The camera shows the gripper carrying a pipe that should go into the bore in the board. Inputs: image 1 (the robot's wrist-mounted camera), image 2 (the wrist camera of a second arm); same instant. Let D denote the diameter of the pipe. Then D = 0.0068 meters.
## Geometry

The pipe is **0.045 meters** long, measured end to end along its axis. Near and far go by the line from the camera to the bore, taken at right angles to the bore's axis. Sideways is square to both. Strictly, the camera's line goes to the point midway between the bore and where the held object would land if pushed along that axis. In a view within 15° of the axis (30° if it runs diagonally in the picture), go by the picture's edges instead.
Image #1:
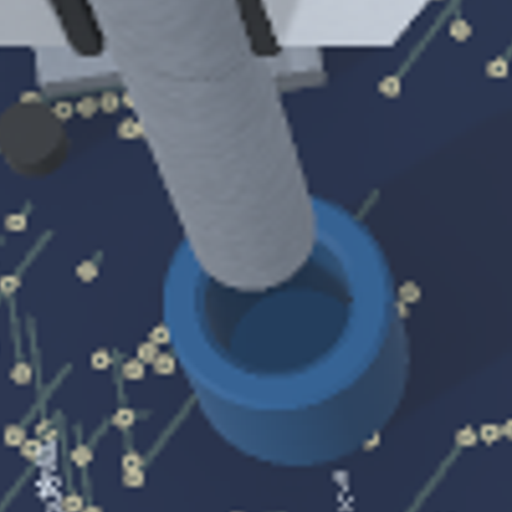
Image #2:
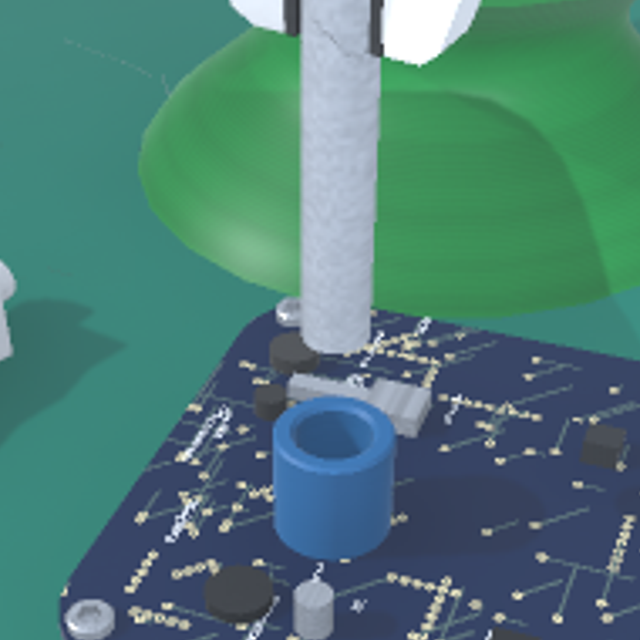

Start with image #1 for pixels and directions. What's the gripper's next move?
It's lined up and straight, so guide it straight in.
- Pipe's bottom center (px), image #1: [253, 229]
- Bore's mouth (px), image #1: [277, 297]
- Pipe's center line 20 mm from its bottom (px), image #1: [204, 94]
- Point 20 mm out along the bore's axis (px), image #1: [235, 179]
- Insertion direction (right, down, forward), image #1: [0.00, 0.22, 0.98]
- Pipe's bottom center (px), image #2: [336, 334]
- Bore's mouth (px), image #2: [334, 431]
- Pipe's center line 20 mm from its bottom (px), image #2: [339, 141]
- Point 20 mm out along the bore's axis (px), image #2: [337, 262]
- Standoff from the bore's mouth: 12.0 mm
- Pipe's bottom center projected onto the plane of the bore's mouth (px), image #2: [334, 431]
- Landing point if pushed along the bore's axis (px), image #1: [277, 297]
